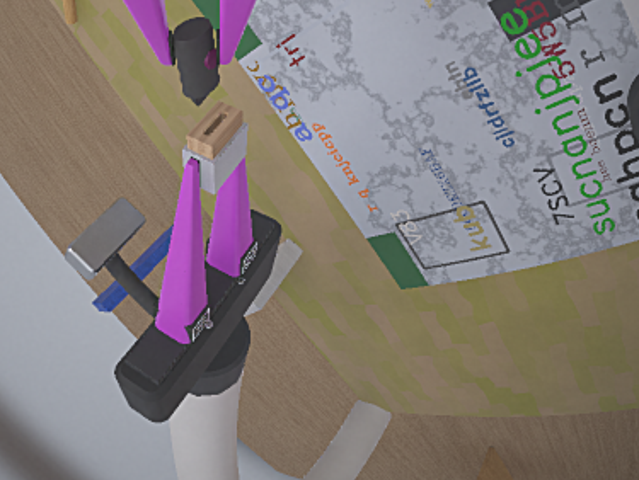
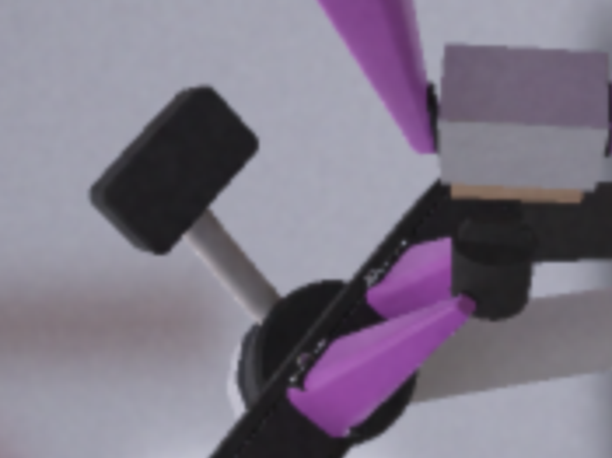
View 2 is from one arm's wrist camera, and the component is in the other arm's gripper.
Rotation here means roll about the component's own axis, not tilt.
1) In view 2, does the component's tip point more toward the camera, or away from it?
Toward
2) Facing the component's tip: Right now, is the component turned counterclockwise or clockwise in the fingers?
Counterclockwise
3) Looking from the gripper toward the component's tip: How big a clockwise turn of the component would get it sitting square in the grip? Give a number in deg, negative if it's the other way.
-28
